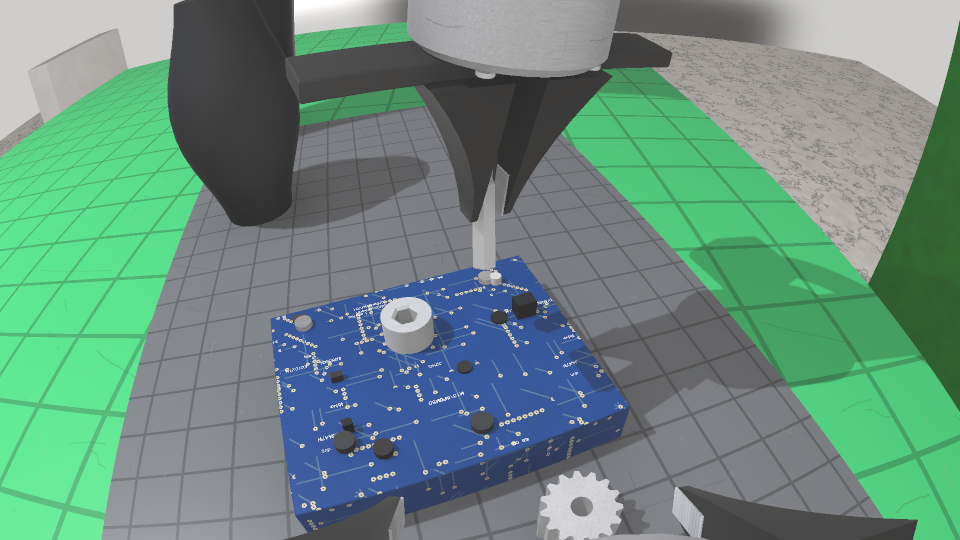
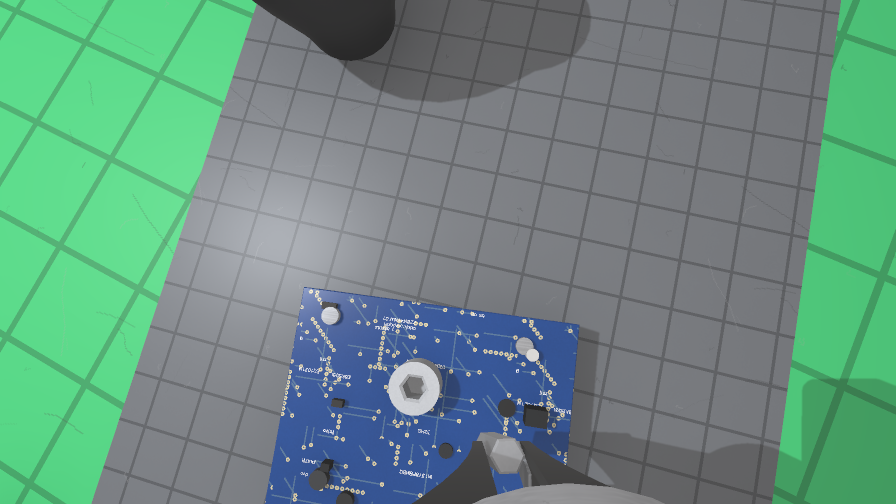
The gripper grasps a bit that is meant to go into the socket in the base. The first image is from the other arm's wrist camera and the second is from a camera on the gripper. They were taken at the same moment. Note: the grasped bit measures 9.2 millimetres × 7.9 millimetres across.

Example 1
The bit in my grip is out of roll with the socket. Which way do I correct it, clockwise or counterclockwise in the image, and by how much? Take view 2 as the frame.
Clockwise, by 8.7°.
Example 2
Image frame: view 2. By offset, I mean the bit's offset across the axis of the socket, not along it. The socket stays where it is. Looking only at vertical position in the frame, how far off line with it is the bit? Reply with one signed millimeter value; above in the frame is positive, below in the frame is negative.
-13 mm
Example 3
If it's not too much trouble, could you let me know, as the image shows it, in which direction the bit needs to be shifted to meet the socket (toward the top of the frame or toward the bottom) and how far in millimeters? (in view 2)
Toward the top of the frame, 13 mm
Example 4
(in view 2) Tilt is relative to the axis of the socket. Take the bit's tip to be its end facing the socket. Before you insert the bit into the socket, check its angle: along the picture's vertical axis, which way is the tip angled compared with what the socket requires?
Down
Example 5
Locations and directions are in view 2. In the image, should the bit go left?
Yes
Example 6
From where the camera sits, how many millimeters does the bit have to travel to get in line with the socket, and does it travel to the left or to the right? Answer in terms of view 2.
28 mm, to the left
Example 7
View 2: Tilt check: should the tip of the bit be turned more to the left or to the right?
right
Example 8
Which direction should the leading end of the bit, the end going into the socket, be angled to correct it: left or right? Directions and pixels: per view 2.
right
